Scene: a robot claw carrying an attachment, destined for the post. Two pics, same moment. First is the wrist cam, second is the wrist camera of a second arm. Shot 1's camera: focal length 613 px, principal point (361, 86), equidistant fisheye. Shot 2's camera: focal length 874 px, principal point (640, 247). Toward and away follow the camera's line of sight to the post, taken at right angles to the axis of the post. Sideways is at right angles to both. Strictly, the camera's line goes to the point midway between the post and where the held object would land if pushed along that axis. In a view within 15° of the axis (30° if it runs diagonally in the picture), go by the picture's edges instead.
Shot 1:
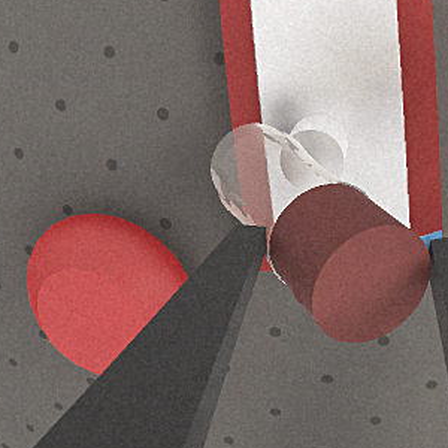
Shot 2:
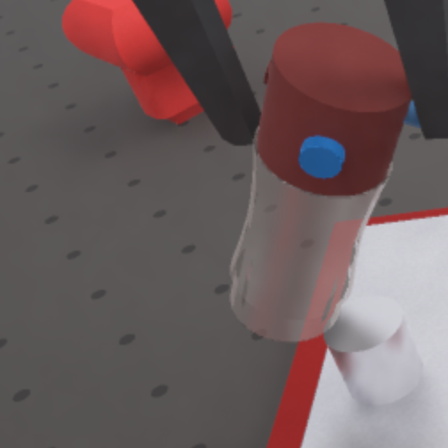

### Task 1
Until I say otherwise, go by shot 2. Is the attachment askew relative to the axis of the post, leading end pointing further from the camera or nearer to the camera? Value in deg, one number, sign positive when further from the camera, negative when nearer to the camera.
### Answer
20
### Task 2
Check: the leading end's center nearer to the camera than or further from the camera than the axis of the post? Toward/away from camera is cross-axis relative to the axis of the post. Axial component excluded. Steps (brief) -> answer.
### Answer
Shot 2: leading end at (286, 300), post at (363, 323)
Shot 1: leading end at (251, 164), post at (311, 161)
Let g be the gap along the axis, d the offset away from shot 2's camera, and s the offset to the right in shot 2
s ≈ -12.0 mm
In shot 2 it looks 10.6 mm out along the axis: 0.77 g + 0.64 d + 0.03 s = 10.6
In shot 1 it looks 6.2 mm out along the axis: 0.31 g - 0.6 d - 0.74 s = 6.2
Solving: g = 7.4 mm, d = 8.3 mm
So: further
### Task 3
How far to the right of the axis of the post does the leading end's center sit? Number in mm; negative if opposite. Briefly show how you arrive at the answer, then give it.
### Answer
Leading end at (286, 300), post at (363, 323)
Gap along the axis ≈ 7.3 mm
Pushed straight on, it lands at (298, 325)
Its miss has a component of 59.3 px to the left
Scale that way ≈ 4.92 px/mm
Offset = 59.3 / 4.92 = 12.1 mm
So: -12.1
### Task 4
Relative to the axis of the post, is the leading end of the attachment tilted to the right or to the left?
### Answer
left
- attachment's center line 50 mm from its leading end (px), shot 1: (339, 253)
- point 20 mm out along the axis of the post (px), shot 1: (302, 186)
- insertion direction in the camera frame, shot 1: [0.03, -0.17, 0.98]
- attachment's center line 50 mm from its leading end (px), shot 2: (331, 124)
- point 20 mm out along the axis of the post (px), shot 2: (333, 252)
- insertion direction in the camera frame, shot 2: [0.10, 0.76, 0.64]
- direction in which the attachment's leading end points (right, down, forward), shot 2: [-0.41, 0.66, 0.63]
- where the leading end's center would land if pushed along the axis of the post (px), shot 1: (257, 156)
